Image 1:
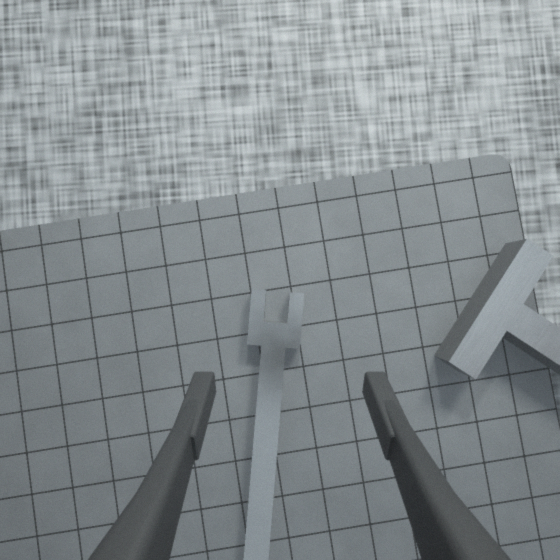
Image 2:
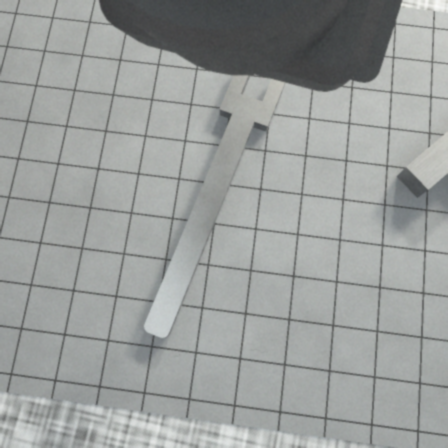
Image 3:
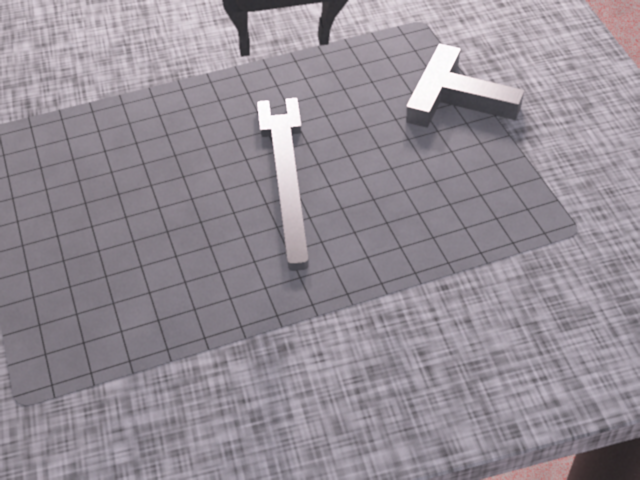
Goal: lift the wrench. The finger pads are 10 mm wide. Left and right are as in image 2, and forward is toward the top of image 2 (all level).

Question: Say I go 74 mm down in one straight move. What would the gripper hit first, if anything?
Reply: Nothing
